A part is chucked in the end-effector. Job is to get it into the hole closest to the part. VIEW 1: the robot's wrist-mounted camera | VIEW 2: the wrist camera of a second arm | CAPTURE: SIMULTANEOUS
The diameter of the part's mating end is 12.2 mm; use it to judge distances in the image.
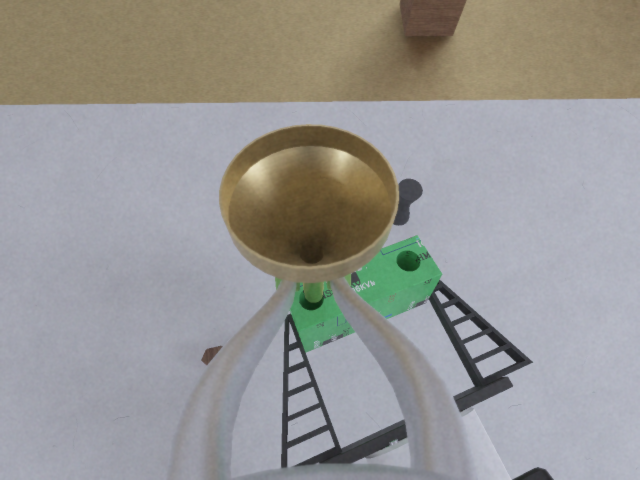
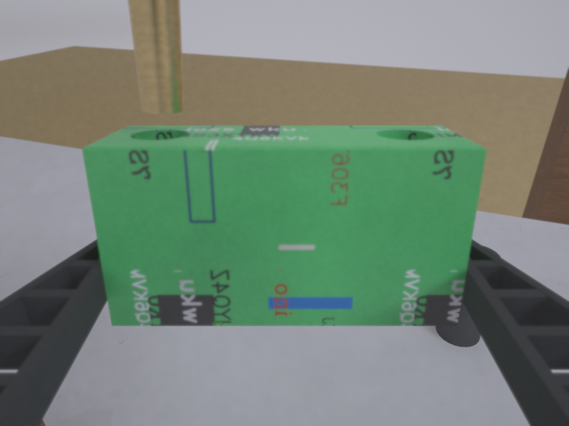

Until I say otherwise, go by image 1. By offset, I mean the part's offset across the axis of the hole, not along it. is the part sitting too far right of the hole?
yes
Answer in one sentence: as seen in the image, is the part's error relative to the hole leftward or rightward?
Its error is rightward.
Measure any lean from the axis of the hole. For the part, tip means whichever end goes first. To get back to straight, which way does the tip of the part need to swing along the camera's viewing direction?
Toward the camera
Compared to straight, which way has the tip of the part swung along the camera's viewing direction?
Away from the camera
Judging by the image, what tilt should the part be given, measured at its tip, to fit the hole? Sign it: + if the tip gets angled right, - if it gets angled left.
2°
